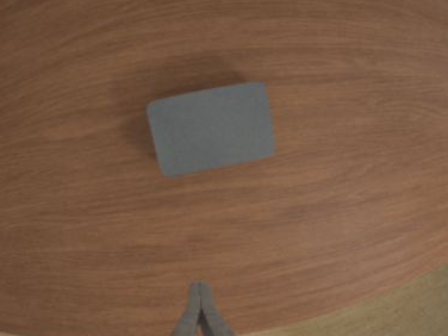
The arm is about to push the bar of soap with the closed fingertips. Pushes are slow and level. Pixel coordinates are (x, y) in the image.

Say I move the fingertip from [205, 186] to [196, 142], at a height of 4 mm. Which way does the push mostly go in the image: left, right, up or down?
up

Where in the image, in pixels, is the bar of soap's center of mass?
[211, 127]

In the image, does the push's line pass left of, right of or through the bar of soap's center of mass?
Left of it

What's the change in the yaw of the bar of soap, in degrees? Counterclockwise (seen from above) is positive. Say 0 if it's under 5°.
-19
